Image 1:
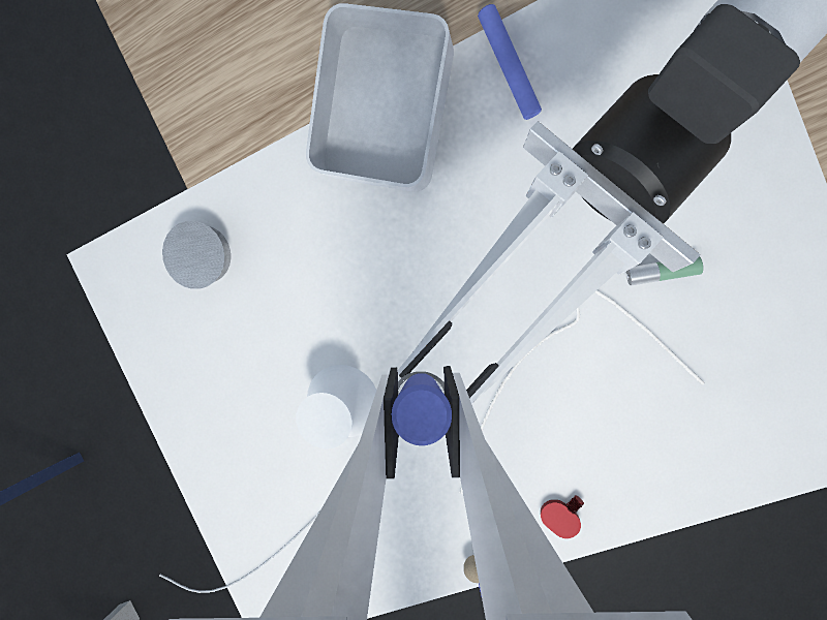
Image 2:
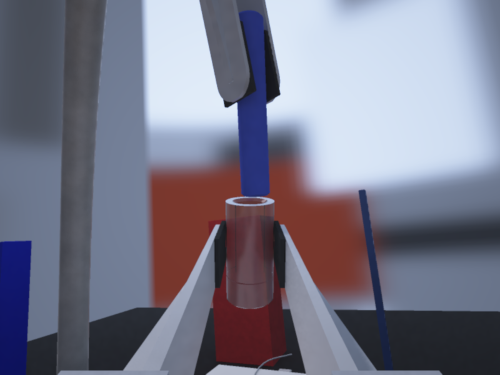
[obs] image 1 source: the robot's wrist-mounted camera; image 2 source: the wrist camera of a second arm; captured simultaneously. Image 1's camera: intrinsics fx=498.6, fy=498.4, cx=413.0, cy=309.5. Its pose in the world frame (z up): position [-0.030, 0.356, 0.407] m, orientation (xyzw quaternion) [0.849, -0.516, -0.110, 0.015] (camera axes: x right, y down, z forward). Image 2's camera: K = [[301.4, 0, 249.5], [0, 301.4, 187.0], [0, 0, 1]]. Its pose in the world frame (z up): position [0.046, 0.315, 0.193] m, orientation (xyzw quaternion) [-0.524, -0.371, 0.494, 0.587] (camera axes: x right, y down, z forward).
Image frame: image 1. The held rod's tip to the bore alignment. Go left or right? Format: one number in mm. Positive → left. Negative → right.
0.2
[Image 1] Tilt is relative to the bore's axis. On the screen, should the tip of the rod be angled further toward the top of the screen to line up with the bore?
No
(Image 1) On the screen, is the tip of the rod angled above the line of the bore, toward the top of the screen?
Yes
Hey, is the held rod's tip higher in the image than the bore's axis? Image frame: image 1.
yes
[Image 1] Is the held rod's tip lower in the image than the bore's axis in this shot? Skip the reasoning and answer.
no
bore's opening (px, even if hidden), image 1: [420, 401]
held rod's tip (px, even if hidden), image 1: [421, 391]
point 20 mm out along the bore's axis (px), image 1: [420, 403]
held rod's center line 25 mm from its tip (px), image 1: [421, 395]
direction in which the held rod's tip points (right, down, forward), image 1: [0.01, 0.09, 1.00]
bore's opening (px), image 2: [249, 200]
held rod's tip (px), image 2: [255, 195]
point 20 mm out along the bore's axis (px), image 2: [249, 161]
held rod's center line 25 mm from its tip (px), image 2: [253, 144]
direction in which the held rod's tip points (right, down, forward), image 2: [0.04, 0.99, 0.10]
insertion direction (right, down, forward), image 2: [0.00, 0.99, 0.15]
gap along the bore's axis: 3.4 mm
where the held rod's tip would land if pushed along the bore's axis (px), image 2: [255, 202]
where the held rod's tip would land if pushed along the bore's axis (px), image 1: [421, 391]
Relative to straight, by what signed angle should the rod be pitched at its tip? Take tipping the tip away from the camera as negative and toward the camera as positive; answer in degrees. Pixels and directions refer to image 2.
-2.5°
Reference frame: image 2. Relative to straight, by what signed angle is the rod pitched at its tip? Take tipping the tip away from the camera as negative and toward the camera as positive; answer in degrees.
+2.5°
